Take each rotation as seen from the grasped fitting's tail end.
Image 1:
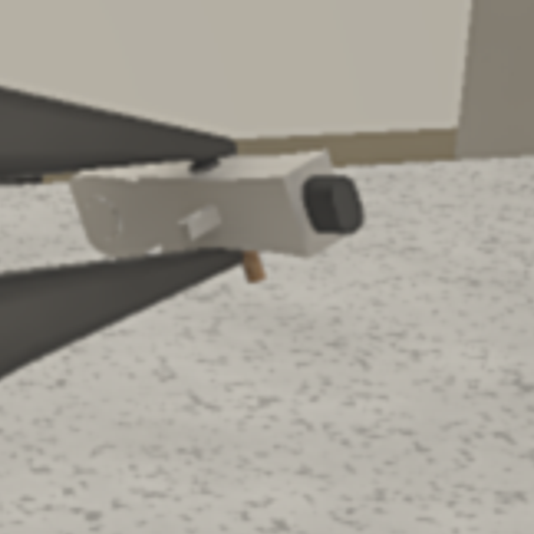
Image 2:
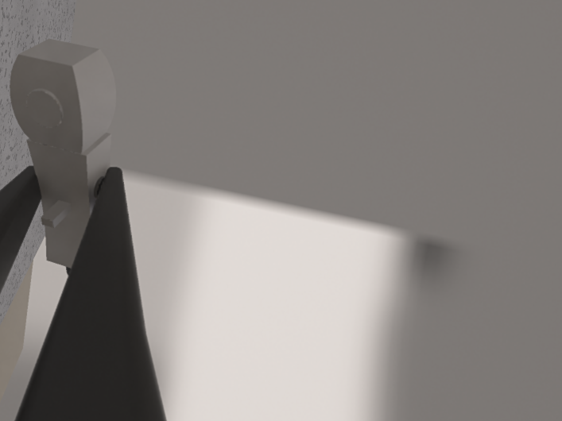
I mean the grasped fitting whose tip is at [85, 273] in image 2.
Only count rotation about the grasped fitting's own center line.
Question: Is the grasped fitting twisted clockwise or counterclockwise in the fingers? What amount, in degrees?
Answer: 19° clockwise
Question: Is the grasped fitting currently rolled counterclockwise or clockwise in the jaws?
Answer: Clockwise
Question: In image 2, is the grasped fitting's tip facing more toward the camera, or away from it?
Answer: Away
